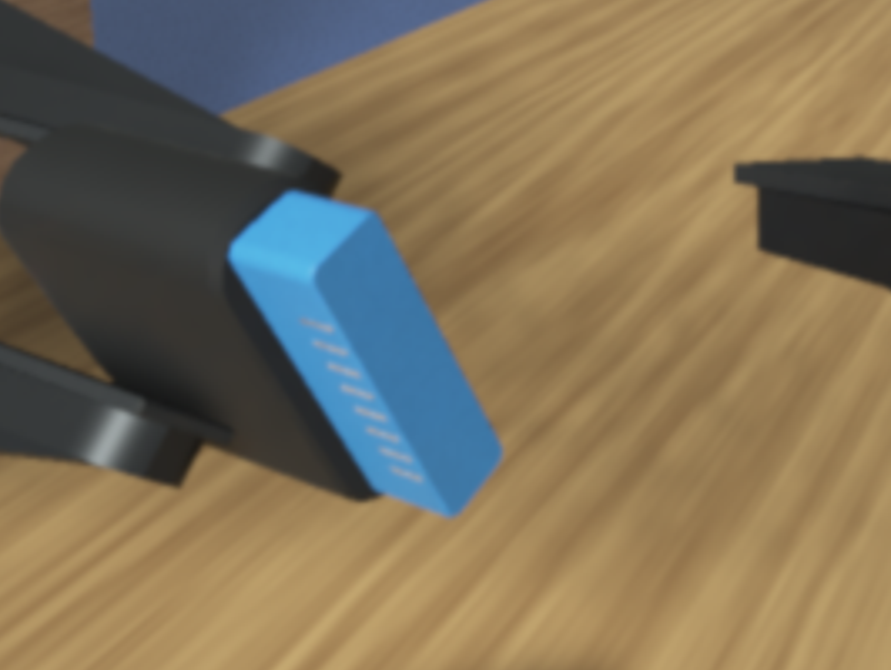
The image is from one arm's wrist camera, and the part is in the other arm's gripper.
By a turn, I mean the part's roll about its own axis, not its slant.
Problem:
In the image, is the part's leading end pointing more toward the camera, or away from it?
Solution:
toward
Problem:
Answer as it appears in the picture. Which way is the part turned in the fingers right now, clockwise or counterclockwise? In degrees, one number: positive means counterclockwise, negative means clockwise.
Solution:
-25
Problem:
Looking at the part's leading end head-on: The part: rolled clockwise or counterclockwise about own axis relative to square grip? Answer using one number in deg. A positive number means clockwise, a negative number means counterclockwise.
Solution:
+25
